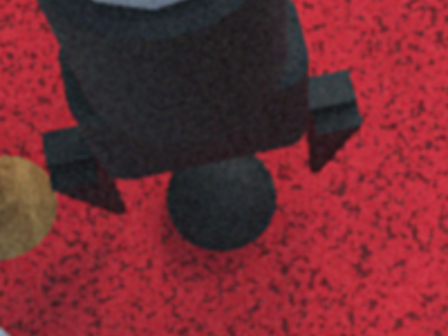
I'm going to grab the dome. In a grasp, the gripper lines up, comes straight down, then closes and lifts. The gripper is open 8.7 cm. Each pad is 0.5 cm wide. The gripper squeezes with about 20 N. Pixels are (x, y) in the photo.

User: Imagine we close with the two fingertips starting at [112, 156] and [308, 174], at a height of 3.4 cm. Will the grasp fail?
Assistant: Yes
